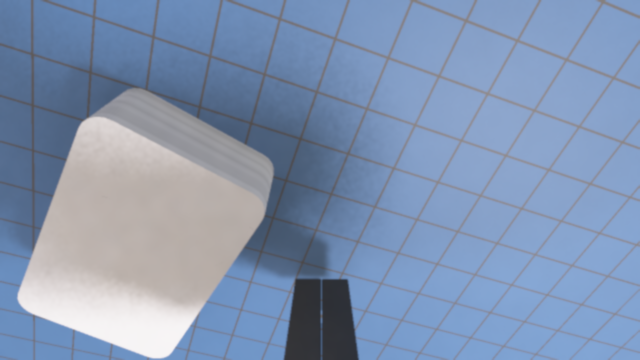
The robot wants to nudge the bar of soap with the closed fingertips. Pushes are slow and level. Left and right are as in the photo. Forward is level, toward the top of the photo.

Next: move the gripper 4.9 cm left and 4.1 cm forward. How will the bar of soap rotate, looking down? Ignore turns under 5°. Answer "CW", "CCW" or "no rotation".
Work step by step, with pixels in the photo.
The push goes from (321, 296) to (161, 198).
In the photo, it goes mostly left.
The center of mass is at (147, 235). Projected to the push's height, it's at (144, 239).
The push's line passes above the center of mass.
Pushing left, above the center of mass, turns it counterclockwise.
Answer: CCW

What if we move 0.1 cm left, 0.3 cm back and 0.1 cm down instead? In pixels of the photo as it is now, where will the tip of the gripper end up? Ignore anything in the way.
(317, 301)

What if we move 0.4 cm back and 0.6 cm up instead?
(322, 318)

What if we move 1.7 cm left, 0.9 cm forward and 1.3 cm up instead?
(267, 306)
